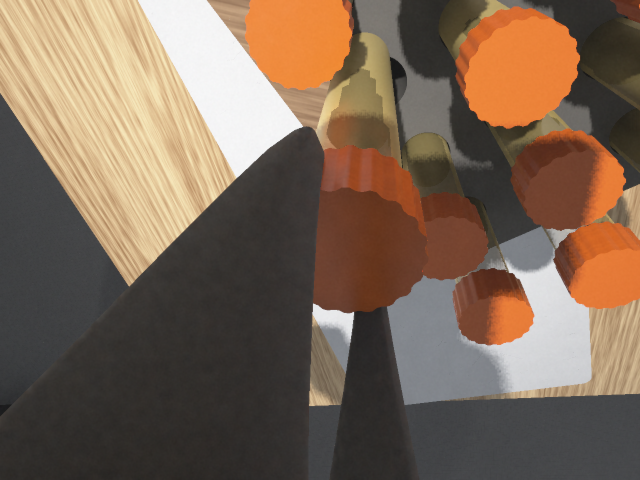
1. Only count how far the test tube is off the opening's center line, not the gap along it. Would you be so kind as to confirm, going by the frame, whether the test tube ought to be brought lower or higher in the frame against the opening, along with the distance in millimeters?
Lower, 9 mm
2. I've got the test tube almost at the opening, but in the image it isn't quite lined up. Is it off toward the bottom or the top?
top
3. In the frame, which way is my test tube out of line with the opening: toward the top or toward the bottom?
top
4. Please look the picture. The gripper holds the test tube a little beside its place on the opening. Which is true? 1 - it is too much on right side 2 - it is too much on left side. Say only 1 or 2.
2
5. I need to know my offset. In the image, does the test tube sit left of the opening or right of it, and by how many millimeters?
Left of it, 7 mm
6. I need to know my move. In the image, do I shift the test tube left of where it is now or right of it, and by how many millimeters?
Right of it, 7 mm
